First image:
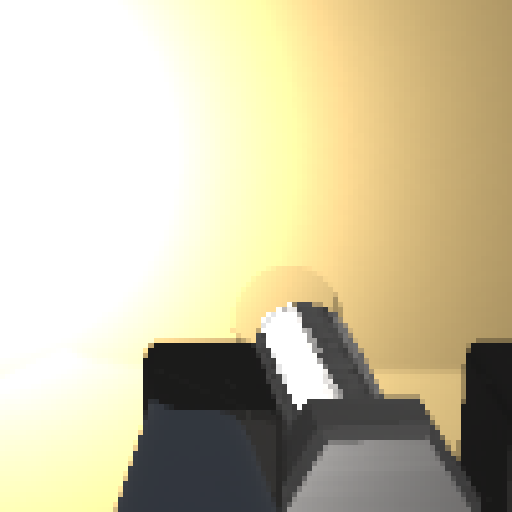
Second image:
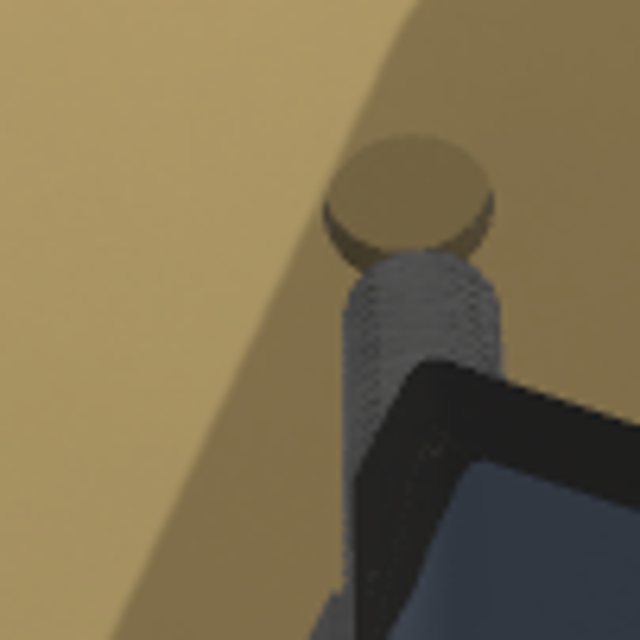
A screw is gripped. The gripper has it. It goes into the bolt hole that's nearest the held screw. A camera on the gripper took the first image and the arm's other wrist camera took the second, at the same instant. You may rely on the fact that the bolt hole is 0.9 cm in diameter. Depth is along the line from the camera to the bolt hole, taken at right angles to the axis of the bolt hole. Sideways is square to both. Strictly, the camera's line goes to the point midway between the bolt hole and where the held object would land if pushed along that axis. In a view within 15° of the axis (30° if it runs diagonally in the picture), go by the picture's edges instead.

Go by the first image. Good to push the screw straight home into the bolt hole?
Yes. It's lined up and straight, so slide it straight in.
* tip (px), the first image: (302, 348)
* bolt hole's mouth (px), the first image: (286, 317)
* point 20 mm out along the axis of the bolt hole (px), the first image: (319, 393)
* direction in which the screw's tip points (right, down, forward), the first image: [0.00, -0.30, 0.95]
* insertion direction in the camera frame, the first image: [0.00, -0.30, 0.95]
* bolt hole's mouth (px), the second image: (408, 210)
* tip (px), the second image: (420, 312)
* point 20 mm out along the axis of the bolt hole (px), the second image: (417, 419)
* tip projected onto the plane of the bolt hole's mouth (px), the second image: (415, 212)
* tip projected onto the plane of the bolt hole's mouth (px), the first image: (286, 312)
